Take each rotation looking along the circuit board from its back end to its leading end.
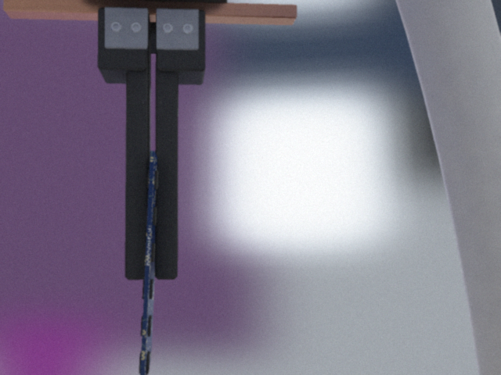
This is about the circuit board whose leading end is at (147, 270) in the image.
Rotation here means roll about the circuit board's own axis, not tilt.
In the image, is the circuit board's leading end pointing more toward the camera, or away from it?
Toward
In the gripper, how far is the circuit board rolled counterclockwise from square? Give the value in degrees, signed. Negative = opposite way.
+2
